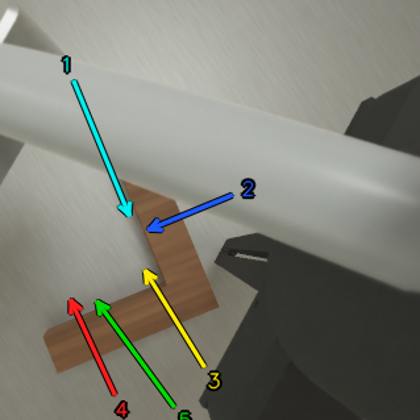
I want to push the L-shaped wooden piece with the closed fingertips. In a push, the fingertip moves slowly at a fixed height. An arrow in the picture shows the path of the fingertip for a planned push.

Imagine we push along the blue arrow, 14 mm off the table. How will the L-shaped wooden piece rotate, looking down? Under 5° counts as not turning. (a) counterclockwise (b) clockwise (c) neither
a
